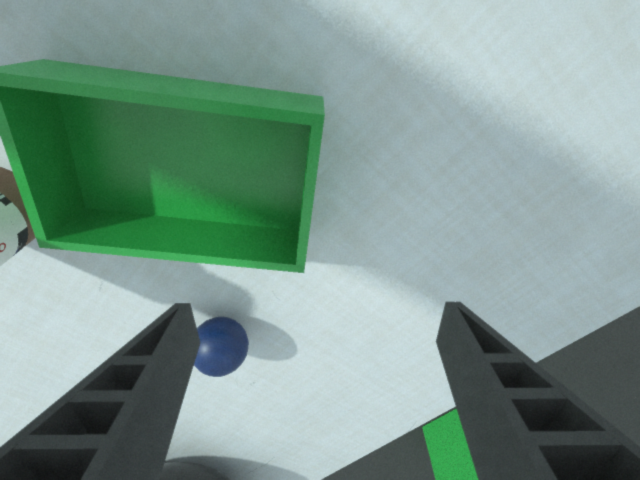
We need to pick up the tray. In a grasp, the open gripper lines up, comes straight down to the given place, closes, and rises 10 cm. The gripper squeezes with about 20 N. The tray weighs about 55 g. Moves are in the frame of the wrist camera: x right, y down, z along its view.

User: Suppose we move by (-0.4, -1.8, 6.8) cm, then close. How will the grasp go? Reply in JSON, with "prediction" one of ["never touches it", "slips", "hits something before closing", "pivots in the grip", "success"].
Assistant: {"prediction": "hits something before closing"}

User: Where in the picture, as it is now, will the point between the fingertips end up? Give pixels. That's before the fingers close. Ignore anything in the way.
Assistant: (309, 250)

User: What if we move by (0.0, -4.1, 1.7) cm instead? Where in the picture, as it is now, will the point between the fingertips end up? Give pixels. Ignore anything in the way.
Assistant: (318, 183)

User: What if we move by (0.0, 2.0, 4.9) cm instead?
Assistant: (318, 344)
